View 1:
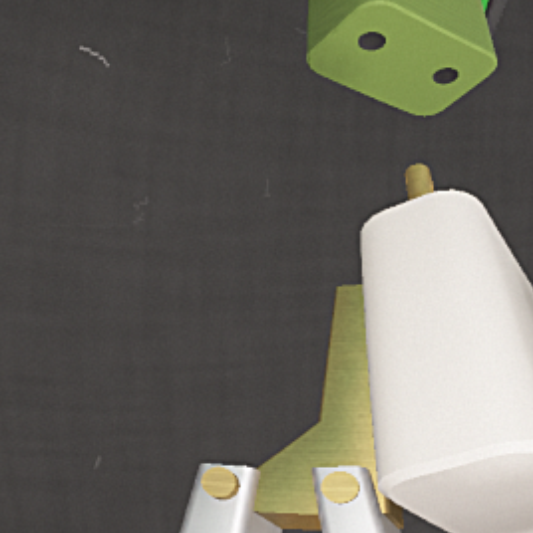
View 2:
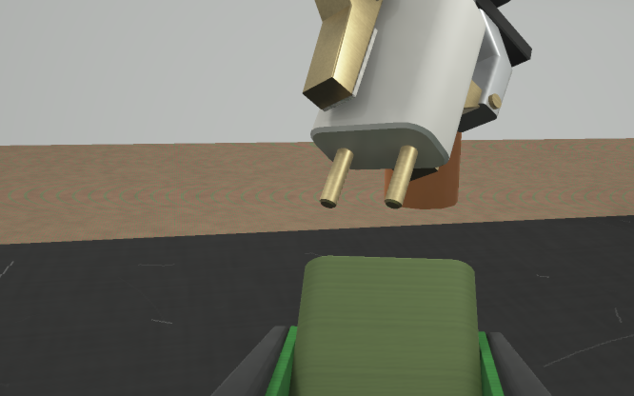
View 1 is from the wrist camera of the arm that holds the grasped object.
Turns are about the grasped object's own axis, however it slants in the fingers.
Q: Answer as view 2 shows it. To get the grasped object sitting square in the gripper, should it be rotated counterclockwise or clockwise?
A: Counterclockwise
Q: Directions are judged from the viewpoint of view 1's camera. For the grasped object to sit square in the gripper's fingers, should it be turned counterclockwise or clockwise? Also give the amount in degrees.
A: 16 degrees clockwise
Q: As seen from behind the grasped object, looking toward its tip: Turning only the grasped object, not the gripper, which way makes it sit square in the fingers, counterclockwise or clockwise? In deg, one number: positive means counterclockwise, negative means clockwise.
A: -16
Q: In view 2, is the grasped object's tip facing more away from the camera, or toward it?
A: Toward
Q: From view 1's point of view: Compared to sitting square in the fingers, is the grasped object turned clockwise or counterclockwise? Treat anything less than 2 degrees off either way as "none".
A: Counterclockwise
